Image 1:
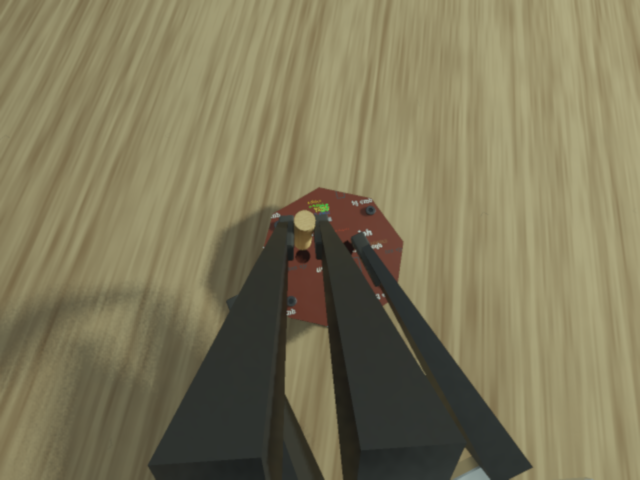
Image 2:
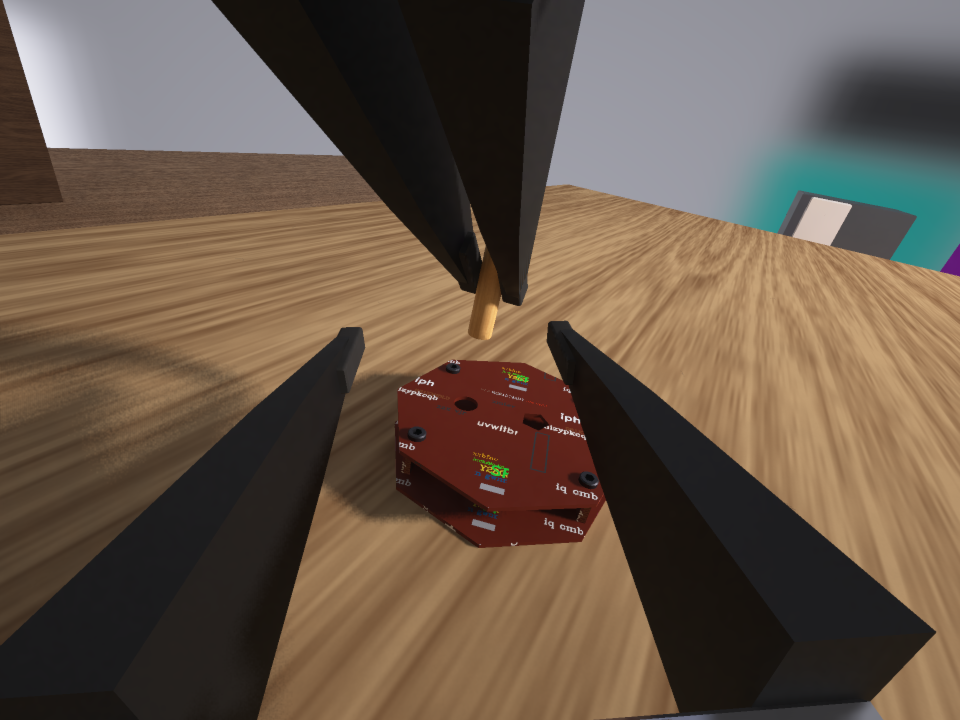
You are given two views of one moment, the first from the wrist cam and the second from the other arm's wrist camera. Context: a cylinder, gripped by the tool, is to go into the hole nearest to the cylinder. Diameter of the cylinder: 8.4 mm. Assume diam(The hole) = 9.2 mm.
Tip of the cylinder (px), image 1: (302, 241)
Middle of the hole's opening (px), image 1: (302, 256)
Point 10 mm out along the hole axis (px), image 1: (302, 252)
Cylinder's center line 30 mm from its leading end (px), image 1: (304, 222)
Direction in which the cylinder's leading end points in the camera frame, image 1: [-0.08, 0.27, 0.96]
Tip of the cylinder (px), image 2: (479, 333)
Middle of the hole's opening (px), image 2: (466, 403)
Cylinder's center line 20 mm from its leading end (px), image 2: (491, 280)
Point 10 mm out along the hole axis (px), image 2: (469, 381)
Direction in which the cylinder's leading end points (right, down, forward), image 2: [-0.20, 0.84, 0.50]
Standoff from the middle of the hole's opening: 29.6 mm
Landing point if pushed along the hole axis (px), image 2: (467, 402)
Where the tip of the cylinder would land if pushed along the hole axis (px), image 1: (303, 254)
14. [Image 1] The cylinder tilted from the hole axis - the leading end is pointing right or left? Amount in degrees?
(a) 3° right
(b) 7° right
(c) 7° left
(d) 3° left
d
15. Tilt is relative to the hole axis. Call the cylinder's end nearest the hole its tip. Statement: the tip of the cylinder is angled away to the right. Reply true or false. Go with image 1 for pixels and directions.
false
